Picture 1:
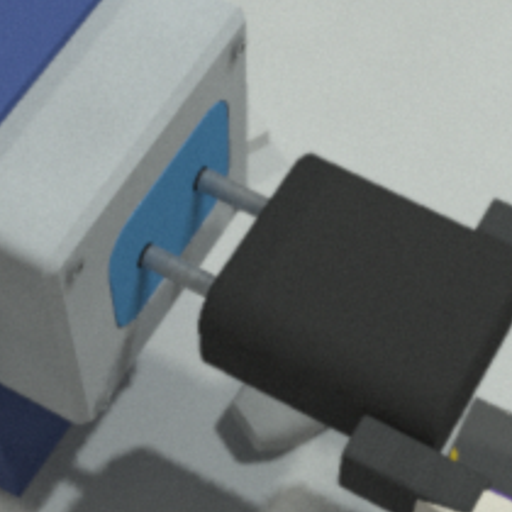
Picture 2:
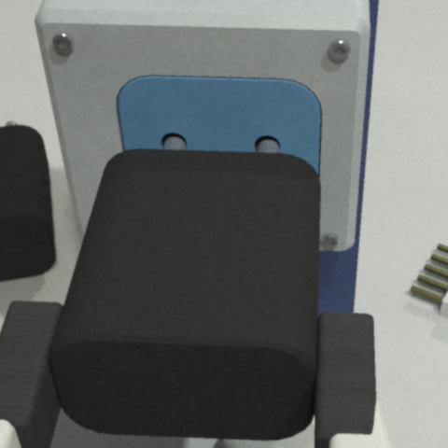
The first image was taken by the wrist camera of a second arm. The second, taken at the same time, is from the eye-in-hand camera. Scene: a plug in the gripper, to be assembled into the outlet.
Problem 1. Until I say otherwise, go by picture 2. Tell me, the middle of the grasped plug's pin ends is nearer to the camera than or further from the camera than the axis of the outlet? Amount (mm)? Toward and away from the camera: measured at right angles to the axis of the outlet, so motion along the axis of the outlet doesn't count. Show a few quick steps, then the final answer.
Picture 2: tip at [222, 145], outlet at [220, 144]
Picture 1: tip at [174, 215], outlet at [172, 216]
Let g be the gap along the axis, d the offset away from picture 2's camera, and s the offset to the right in picture 2
s ≈ 0.3 mm
In picture 2 it looks 0.2 mm out along the axis: 0.62 g + 0.78 d = 0.2
In picture 1 it looks 0.2 mm out along the axis: 0.95 g + 0.25 d + 0.19 s = 0.2
Solving: g = 0.1 mm, d = 0.2 mm
=> 0.2 mm further
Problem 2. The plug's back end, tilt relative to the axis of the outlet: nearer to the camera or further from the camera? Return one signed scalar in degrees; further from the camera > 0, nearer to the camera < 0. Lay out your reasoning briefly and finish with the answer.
If it were straight, the plug would be seen about 39° from end-on
It's seen about 39° from end-on
Its back end leans 39 - 39 = 0°
=> 0
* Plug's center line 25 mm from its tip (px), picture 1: [294, 275]
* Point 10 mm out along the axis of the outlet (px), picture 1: [220, 239]
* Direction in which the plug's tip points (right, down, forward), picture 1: [-0.87, -0.44, 0.23]
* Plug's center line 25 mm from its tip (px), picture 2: [209, 229]
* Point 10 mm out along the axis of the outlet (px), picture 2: [215, 176]
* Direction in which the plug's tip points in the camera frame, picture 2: [0.05, -0.68, 0.73]
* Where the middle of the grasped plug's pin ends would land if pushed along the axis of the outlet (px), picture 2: [222, 145]
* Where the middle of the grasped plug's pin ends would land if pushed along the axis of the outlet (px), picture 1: [173, 215]
